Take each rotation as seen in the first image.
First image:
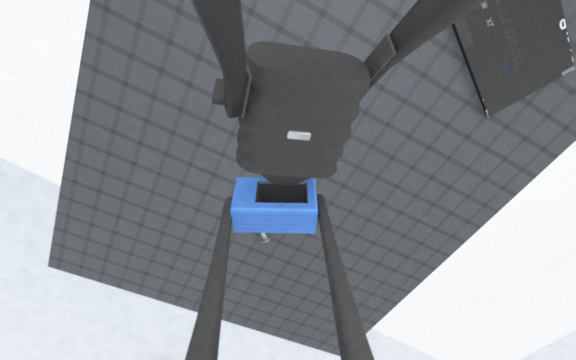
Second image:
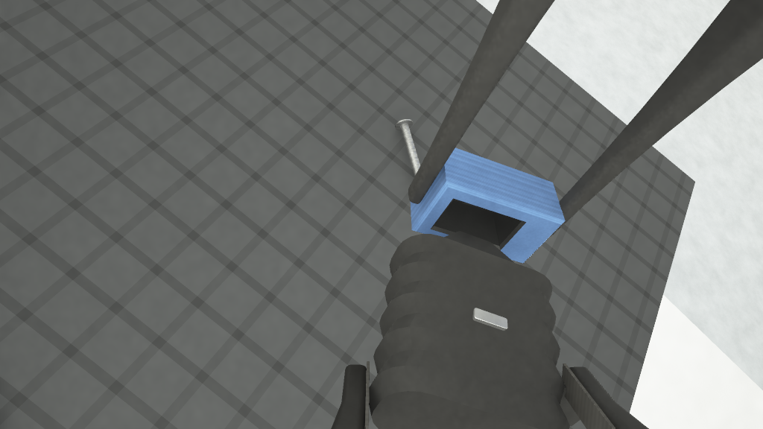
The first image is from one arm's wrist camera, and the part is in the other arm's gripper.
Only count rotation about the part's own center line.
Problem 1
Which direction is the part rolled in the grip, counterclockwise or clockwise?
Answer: clockwise

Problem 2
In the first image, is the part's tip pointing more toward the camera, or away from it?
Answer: away

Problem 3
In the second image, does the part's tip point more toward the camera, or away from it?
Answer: away
